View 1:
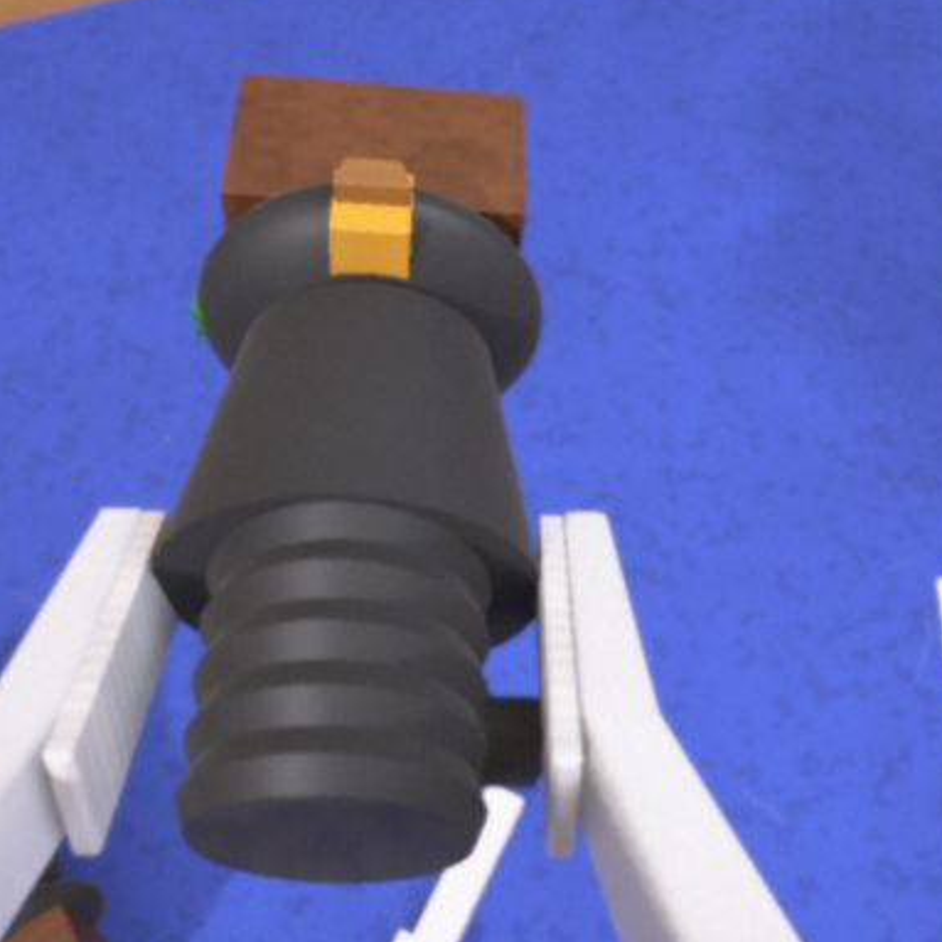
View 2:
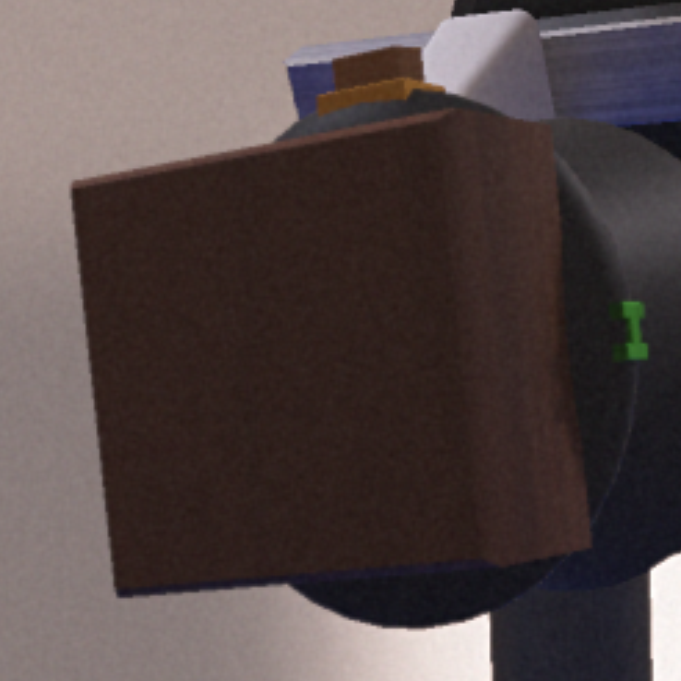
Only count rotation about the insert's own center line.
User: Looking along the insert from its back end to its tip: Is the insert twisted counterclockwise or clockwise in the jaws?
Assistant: clockwise
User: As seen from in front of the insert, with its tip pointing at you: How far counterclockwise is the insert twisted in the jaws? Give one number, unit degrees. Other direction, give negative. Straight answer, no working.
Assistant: 5
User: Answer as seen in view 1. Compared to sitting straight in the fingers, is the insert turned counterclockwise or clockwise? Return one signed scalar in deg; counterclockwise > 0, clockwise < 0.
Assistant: -5
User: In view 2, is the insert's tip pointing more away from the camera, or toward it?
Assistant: toward
